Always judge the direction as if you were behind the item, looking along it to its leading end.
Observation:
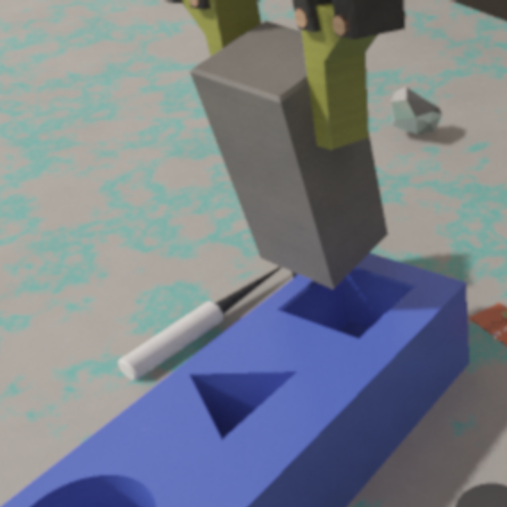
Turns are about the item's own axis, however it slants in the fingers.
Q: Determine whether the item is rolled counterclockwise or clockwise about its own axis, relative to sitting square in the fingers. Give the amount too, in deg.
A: Counterclockwise, 6°
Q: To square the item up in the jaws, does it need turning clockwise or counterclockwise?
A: Clockwise
